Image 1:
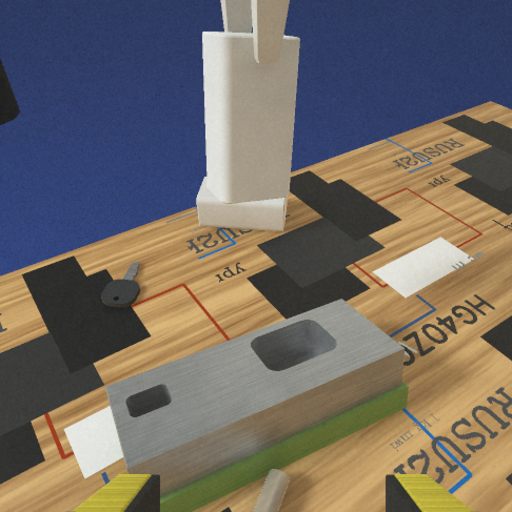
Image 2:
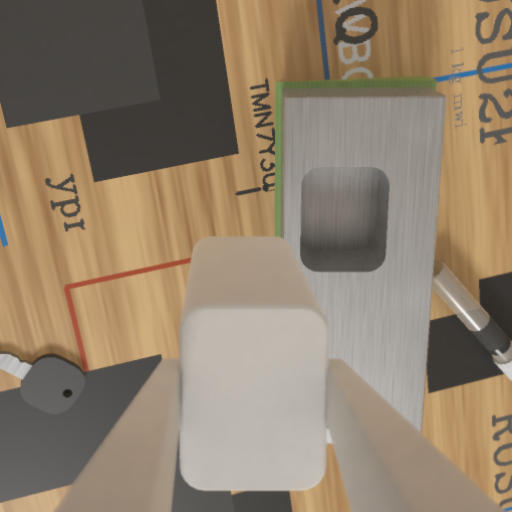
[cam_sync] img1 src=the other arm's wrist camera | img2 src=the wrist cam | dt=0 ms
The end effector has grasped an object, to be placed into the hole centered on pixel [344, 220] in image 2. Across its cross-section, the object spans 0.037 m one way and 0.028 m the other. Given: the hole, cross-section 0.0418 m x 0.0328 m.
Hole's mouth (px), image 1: (293, 343)
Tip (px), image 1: (248, 192)
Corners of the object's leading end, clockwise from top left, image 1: (206, 187), (268, 181), (290, 196), (224, 204)
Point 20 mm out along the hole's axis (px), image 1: (290, 313)
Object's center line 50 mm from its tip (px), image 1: (250, 83)
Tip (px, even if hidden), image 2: (242, 300)
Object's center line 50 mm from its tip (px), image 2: (249, 364)
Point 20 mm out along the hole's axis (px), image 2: (350, 237)
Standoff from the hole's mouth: 74.8 mm
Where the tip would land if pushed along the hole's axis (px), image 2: (246, 220)
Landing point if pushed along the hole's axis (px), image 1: (264, 312)
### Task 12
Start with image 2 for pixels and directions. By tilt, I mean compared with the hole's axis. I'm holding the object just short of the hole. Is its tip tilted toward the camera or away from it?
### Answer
Away from the camera.
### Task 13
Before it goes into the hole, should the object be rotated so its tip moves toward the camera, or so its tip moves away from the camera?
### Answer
It should be rotated so its tip moves toward the camera.
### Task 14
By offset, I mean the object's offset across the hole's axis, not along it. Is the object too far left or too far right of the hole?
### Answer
left
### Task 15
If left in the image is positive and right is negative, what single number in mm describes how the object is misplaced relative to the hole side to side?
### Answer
+36.5 mm
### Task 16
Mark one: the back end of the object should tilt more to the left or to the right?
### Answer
left
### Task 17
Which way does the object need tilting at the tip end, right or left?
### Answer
Right
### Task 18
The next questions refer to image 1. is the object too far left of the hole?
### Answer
yes
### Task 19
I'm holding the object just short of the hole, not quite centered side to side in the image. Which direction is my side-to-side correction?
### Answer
Rightward.
